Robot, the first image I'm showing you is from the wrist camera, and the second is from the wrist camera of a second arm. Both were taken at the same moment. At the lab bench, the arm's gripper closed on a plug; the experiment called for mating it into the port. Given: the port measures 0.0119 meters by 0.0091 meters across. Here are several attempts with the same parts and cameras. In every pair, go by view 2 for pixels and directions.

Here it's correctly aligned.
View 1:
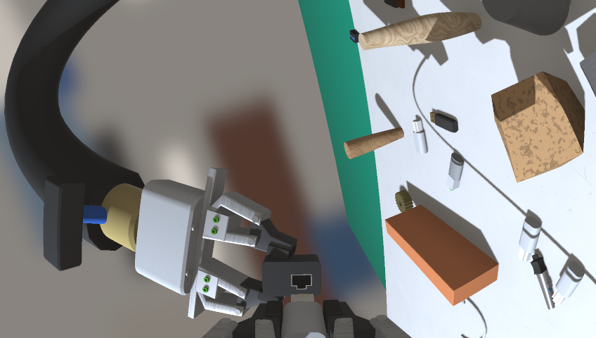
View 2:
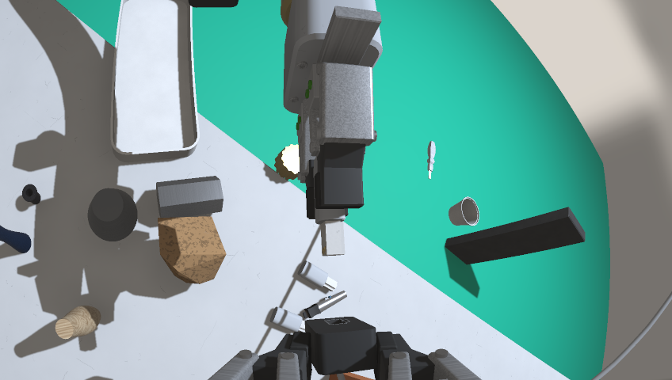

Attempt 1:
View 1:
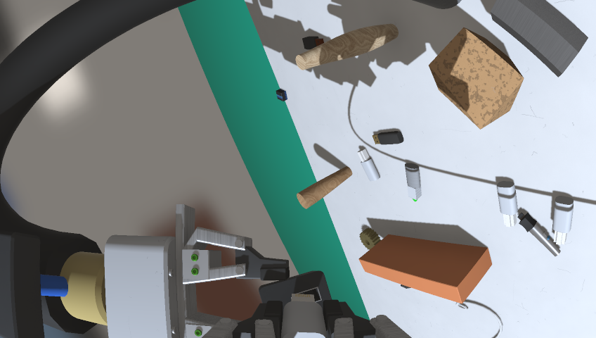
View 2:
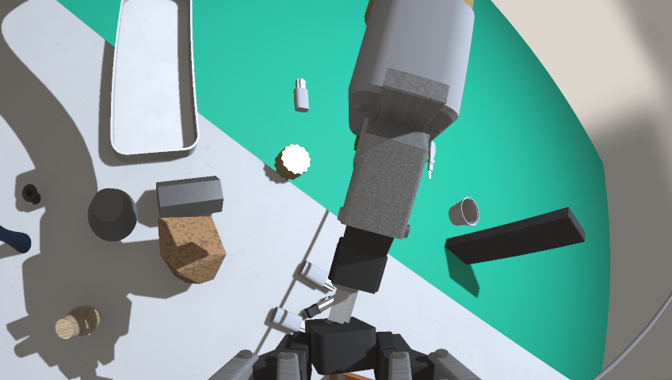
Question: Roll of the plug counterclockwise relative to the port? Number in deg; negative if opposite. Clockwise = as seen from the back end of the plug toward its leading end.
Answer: -19
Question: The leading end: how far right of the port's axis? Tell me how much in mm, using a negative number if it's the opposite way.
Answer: 0.8
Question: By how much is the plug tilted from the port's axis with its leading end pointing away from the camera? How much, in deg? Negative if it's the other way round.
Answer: 10
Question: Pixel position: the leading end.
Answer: [336, 318]
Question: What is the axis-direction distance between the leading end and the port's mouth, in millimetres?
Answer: 2.2 mm

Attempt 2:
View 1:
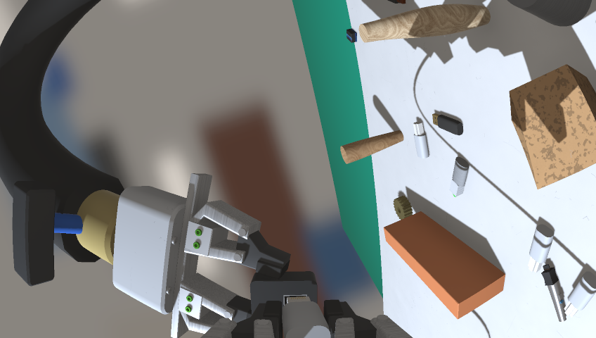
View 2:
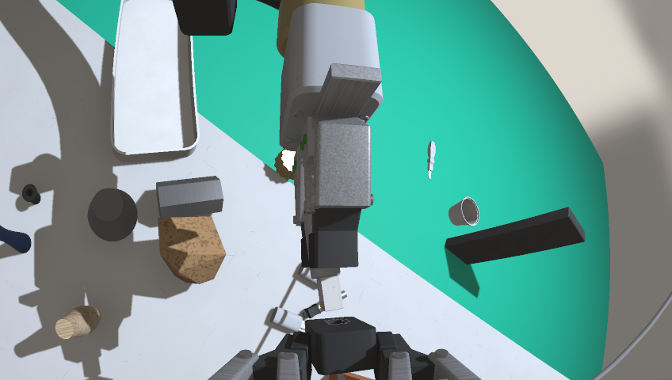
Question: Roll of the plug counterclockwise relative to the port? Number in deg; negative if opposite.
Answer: 0
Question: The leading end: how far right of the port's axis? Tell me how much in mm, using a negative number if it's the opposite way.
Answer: -1.9
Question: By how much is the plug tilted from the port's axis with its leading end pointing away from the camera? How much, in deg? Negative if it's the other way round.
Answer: -3
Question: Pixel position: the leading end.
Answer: [330, 309]
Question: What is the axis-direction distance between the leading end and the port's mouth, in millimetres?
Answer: 5.4 mm

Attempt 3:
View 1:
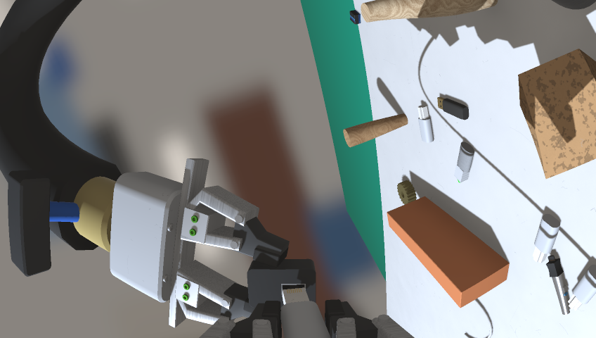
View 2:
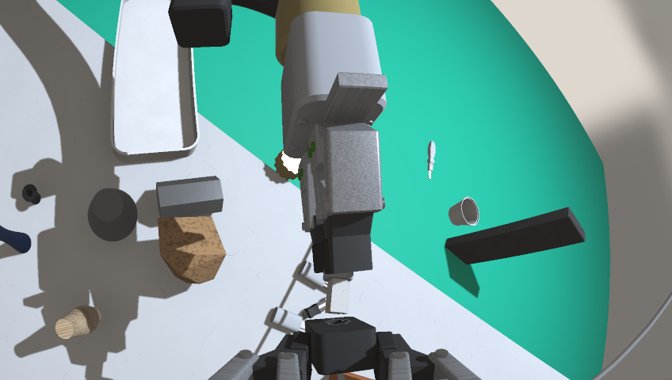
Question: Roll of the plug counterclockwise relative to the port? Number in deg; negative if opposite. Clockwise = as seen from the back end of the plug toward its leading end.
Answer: 0
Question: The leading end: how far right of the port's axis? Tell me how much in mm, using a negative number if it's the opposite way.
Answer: 0.0
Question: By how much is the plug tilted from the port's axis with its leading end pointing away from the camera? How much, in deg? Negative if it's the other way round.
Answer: -12
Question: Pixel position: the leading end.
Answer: [334, 313]
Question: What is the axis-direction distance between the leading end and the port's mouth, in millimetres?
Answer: 3.9 mm

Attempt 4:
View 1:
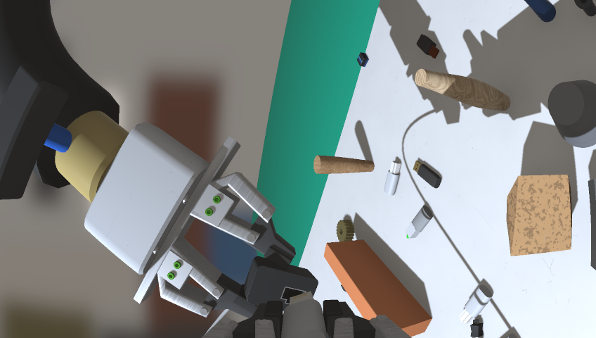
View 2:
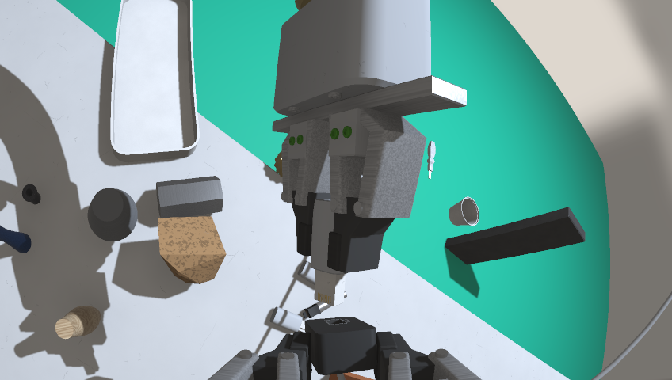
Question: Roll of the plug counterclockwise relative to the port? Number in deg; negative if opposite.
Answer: 39
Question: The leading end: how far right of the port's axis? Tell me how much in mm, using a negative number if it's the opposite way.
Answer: -2.4
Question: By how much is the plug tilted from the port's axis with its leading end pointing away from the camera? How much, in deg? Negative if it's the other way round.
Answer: 15
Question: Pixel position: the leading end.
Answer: [328, 301]
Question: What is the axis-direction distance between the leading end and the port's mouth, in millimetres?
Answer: 9.3 mm
